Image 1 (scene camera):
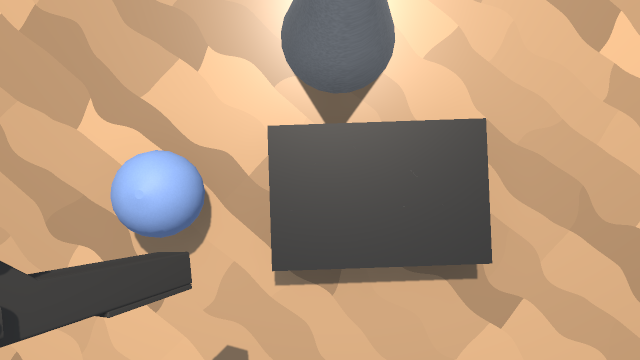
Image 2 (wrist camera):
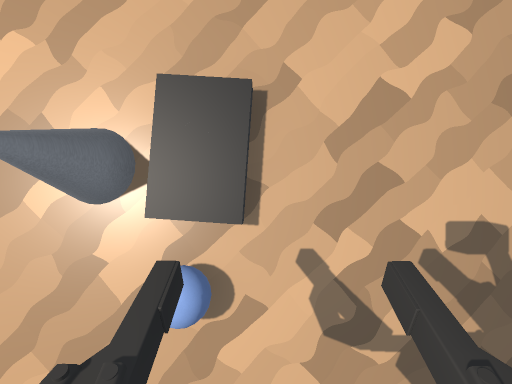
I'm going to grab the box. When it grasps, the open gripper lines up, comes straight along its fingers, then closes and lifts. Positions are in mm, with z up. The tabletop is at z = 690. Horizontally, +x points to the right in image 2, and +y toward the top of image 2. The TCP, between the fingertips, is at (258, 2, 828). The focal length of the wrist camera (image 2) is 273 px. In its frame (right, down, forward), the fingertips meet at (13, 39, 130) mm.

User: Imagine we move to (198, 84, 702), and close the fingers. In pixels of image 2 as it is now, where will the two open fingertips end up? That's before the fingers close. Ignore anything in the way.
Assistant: (158, 151) and (258, 151)

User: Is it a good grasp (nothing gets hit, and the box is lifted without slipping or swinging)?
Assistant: No
